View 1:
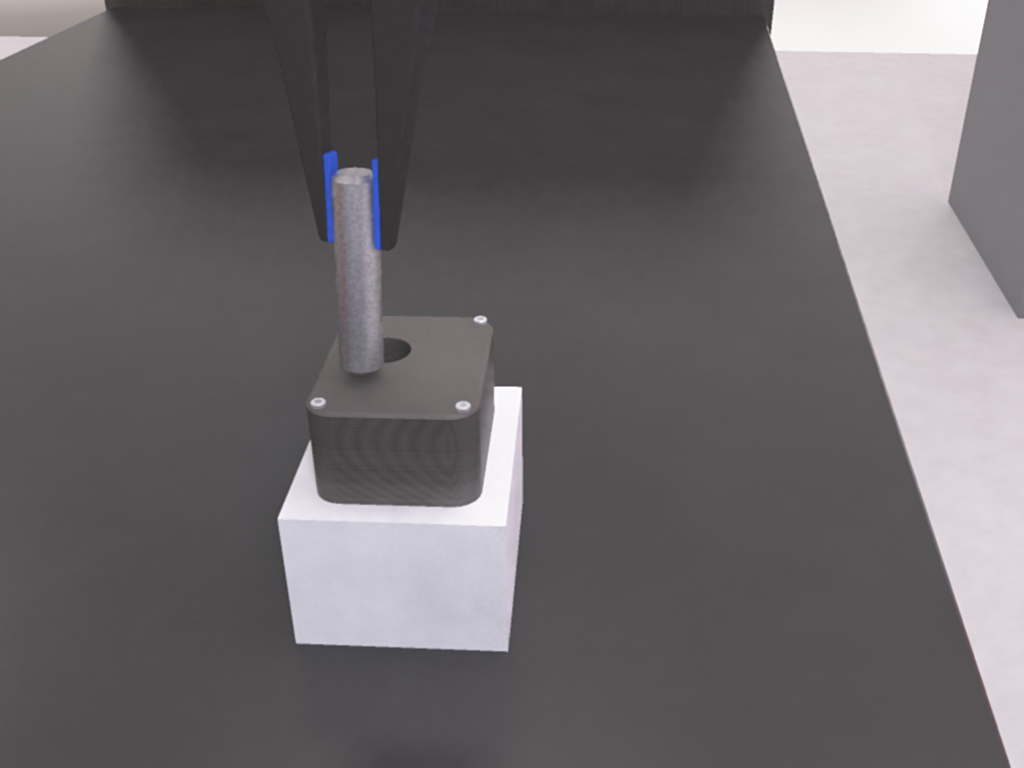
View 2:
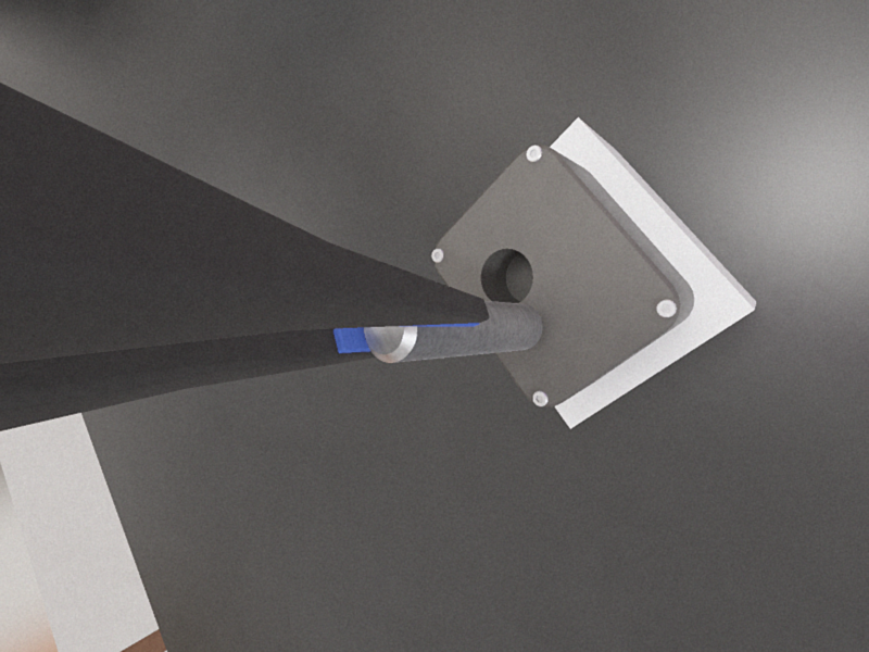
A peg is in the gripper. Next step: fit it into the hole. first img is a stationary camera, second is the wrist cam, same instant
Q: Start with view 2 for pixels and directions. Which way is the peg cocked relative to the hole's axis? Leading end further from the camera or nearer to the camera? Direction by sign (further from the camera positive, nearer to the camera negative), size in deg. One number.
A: -1
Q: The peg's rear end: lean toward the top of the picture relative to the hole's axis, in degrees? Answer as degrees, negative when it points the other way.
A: 5
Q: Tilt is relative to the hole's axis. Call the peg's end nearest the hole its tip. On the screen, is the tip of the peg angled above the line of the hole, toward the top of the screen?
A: No
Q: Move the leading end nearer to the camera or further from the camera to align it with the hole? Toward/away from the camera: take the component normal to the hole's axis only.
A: further
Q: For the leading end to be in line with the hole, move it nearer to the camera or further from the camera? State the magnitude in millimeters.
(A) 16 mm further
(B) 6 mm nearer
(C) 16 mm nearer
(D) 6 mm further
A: D
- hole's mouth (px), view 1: (384, 350)
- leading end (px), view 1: (362, 368)
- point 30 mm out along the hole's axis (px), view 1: (378, 279)
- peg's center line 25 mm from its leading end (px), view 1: (359, 305)
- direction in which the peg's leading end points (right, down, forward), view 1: [-0.03, 0.90, 0.43]
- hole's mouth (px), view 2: (506, 277)
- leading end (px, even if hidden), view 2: (523, 327)
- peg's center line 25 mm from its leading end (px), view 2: (488, 327)
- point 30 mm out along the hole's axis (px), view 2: (464, 277)
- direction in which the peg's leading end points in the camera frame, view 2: [0.58, 0.00, 0.82]
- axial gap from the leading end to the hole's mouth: 2 mm
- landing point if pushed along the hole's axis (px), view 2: (525, 326)
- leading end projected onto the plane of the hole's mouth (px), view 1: (362, 373)
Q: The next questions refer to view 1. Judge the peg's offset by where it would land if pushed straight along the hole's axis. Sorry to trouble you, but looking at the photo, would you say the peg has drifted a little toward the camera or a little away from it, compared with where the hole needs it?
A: toward
